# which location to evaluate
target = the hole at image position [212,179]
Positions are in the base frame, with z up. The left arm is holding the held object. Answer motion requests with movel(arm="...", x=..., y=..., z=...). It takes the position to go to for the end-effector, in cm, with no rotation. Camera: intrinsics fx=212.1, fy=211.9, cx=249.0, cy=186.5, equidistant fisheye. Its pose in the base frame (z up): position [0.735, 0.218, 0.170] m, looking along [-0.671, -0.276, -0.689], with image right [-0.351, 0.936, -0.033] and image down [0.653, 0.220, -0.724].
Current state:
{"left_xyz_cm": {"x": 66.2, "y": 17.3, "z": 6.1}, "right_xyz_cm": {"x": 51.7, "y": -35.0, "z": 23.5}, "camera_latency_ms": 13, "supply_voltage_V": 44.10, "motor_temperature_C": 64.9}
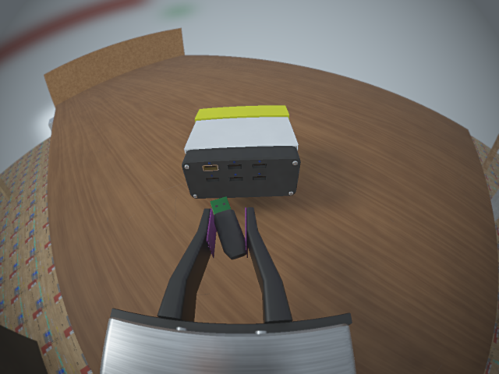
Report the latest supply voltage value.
44.10 V
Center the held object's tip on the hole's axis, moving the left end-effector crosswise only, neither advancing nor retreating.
movel(arm="left", x=66.6, y=16.2, z=4.2)
